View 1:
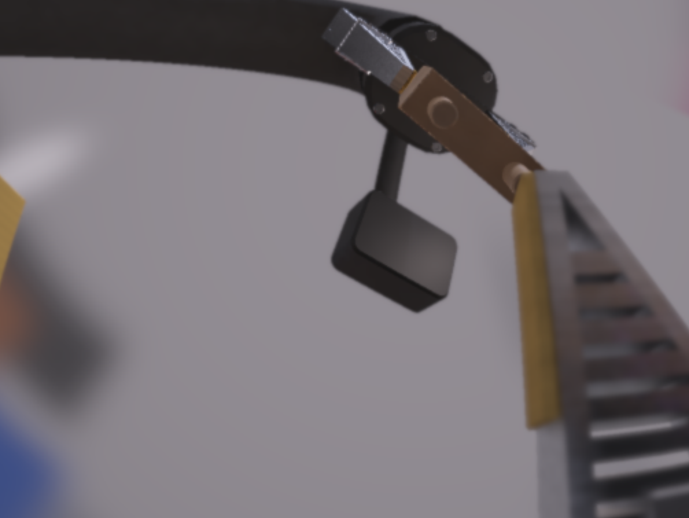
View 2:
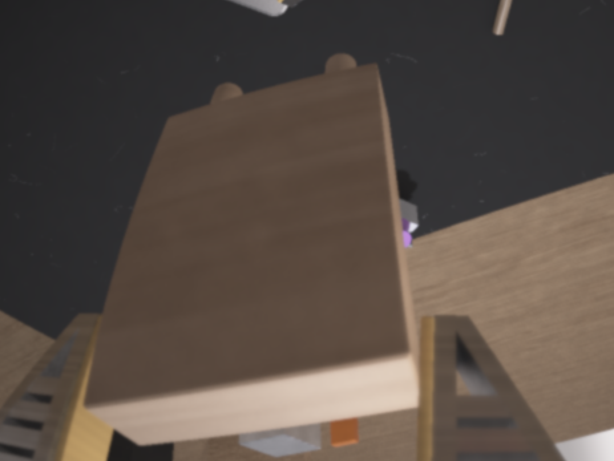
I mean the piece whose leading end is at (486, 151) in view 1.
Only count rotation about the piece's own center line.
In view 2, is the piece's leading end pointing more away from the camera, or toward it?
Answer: Away
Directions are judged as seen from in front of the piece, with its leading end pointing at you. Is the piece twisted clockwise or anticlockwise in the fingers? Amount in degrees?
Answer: Clockwise, 6°
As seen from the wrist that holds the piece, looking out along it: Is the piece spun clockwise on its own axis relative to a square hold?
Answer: No
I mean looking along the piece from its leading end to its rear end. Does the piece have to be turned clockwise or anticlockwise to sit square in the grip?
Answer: Anticlockwise
